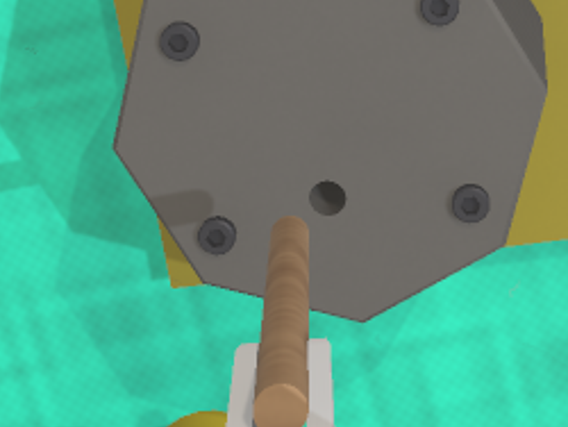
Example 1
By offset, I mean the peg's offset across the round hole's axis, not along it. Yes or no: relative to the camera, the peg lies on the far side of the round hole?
No

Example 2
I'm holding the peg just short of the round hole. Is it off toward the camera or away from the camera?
It's off toward the camera.

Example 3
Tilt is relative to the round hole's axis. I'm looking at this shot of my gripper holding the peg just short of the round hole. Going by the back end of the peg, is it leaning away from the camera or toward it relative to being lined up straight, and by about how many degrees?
Toward the camera, 10°

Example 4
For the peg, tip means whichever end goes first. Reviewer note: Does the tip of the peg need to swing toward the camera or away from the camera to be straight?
The tip needs to swing 10° toward the camera.

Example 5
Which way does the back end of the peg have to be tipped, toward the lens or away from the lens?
Away from the lens

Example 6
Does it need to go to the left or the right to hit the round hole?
right

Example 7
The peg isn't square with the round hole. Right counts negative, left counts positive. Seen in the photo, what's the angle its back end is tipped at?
-5°

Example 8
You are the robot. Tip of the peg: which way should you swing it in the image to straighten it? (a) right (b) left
a

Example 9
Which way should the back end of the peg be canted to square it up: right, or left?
It should be canted left.
